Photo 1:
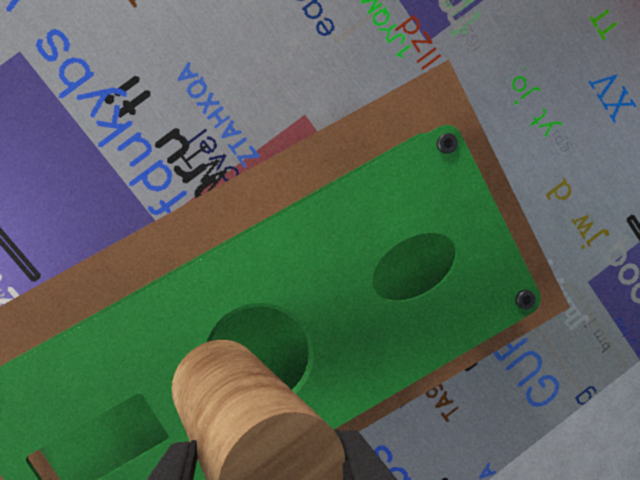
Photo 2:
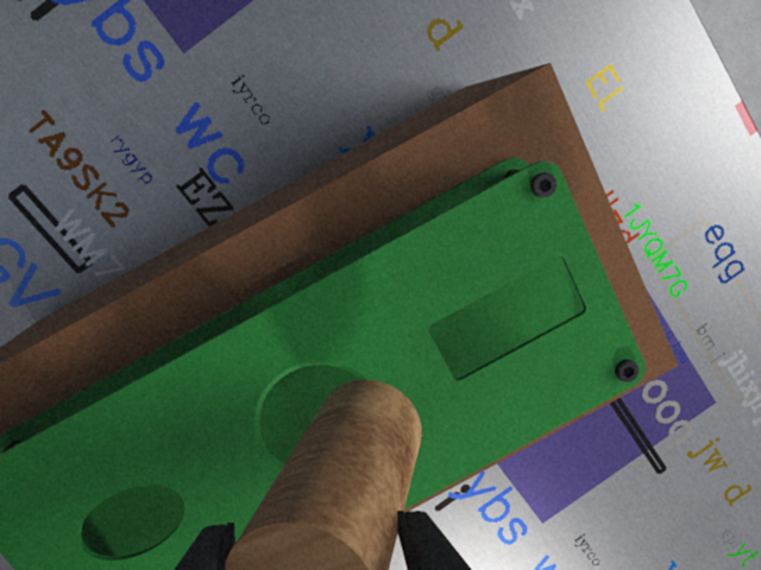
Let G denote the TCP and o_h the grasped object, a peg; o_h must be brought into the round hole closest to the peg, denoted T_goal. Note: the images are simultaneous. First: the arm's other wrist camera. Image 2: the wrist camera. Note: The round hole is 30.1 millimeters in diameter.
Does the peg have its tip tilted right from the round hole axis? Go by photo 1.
No
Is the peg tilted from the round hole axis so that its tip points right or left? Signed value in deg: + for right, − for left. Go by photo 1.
-16.6
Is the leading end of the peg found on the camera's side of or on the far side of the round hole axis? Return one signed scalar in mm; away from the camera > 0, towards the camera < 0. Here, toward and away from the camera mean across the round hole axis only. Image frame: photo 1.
5.0
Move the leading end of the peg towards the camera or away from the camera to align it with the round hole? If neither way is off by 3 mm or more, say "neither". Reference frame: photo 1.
Towards
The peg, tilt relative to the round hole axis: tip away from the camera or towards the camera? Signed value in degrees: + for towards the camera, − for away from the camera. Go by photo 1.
-3.2
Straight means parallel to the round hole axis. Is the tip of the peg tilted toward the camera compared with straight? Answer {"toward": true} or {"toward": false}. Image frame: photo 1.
{"toward": false}
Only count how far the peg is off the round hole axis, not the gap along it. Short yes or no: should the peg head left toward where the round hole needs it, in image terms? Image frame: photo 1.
No
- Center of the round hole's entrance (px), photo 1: x=259, y=356
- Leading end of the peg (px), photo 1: x=217, y=384
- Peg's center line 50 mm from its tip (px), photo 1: x=275, y=466
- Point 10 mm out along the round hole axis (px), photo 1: x=259, y=367
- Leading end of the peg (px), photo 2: x=369, y=428
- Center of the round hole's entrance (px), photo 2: x=319, y=421
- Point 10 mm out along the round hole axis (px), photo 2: x=320, y=440
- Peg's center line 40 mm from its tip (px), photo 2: x=324, y=533
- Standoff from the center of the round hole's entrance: 12.1 mm
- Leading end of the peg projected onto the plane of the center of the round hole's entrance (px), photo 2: x=364, y=406
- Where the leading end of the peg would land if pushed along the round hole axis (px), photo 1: x=221, y=369
